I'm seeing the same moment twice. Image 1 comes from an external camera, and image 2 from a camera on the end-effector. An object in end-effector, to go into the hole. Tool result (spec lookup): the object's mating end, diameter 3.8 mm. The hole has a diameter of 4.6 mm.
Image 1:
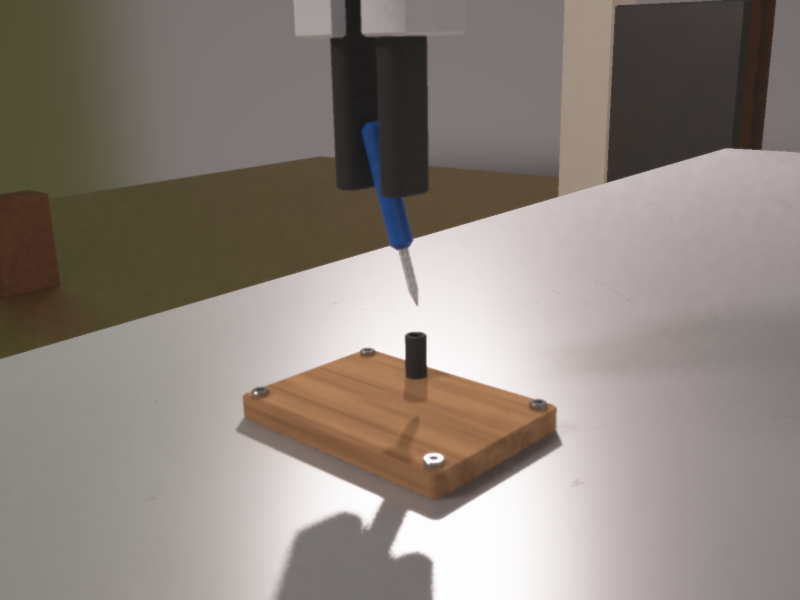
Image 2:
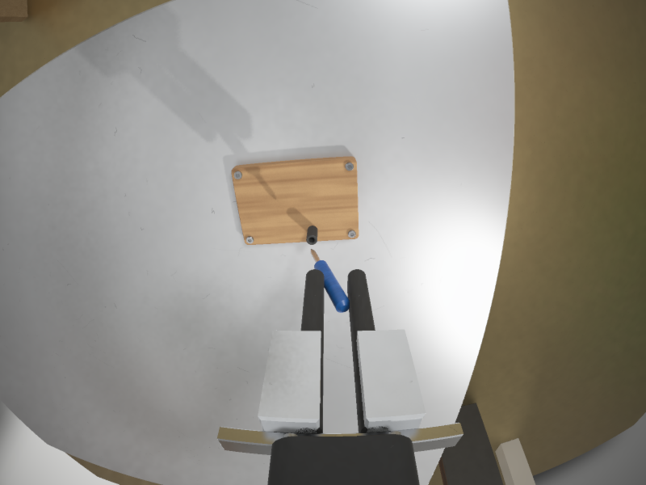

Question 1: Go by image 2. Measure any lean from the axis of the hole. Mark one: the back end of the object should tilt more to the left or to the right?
left
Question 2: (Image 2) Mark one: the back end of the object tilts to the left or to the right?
right
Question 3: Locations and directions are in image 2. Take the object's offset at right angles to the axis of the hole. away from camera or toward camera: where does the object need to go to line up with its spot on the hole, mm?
toward camera, 1.1 mm
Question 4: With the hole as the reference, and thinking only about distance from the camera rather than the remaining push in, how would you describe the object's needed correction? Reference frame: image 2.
Closer to the camera
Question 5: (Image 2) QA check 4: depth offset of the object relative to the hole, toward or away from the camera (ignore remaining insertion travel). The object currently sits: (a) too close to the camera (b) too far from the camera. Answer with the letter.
b
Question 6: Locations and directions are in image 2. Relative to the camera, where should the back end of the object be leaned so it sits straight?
Away from the camera
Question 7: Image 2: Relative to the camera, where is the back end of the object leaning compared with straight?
Toward the camera
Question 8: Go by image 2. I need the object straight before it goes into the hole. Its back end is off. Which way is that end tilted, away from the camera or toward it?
Toward the camera.
